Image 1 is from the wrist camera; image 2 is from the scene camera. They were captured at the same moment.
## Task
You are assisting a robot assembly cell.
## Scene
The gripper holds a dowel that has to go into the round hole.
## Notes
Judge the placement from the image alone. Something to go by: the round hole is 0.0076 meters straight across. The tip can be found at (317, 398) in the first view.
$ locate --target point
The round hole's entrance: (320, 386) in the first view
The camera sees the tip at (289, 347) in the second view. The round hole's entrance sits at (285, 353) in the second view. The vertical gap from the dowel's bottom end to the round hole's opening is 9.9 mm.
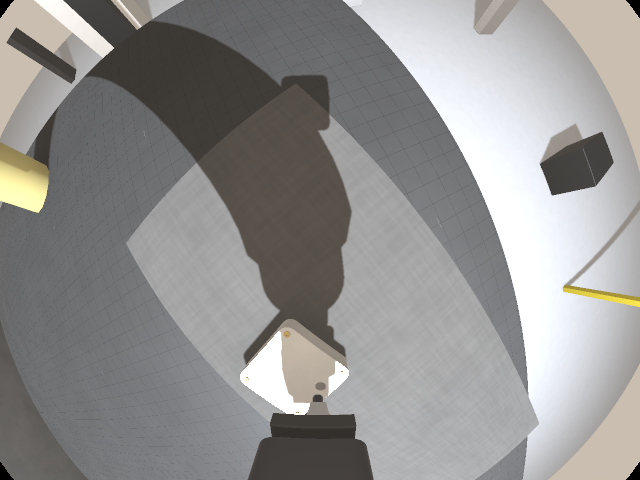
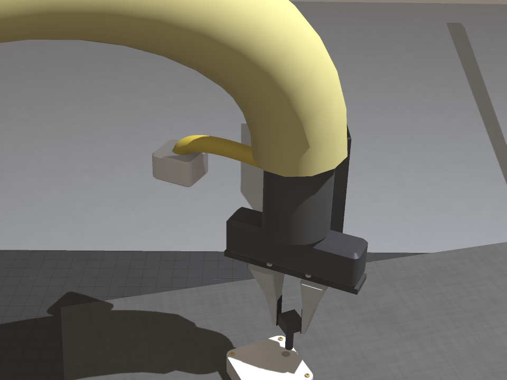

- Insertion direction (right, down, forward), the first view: [0.01, 0.01, 1.00]
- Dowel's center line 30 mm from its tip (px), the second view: (290, 321)
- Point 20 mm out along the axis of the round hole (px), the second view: (286, 336)
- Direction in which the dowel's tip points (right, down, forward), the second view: [-0.02, 0.86, 0.50]
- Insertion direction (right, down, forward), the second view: [-0.02, 0.86, 0.50]
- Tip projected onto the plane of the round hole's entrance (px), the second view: (288, 355)
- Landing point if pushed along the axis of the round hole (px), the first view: (318, 390)
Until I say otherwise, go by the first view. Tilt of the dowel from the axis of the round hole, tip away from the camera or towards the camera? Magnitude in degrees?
Unclear from this view: probably between 11.0° towards and 29.0° away. I'd look again from closer, or from another side.
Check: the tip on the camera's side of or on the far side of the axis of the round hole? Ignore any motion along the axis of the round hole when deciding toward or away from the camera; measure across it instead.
Far side
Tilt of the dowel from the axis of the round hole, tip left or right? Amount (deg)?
Hard to tell from this view: somewhere between 14.0° left and 24.0° right. I'd look again from closer, or from another side.
